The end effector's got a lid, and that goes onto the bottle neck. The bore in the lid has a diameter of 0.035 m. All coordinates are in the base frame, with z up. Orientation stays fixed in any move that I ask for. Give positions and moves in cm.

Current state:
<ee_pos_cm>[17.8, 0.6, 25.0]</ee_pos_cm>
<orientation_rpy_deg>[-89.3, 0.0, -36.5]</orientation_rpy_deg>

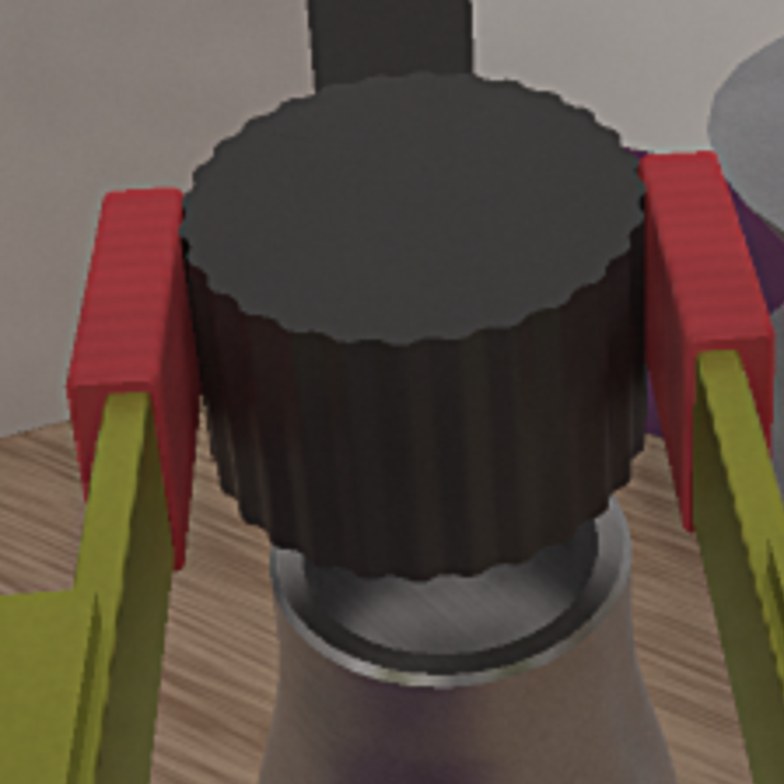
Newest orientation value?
[-89.3, 0.0, -36.5]
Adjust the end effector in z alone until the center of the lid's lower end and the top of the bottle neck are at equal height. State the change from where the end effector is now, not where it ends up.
[0.0, 0.0, -1.4]
